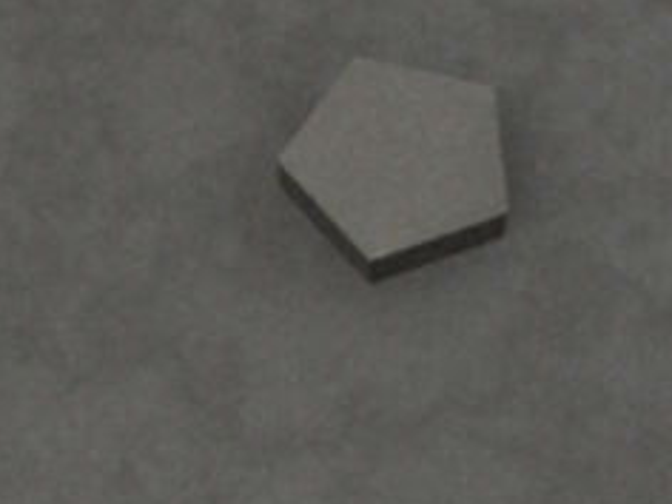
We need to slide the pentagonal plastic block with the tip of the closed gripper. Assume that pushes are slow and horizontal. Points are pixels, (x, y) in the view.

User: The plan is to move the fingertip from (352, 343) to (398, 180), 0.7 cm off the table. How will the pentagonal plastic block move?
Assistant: It slides along with almost no turn.
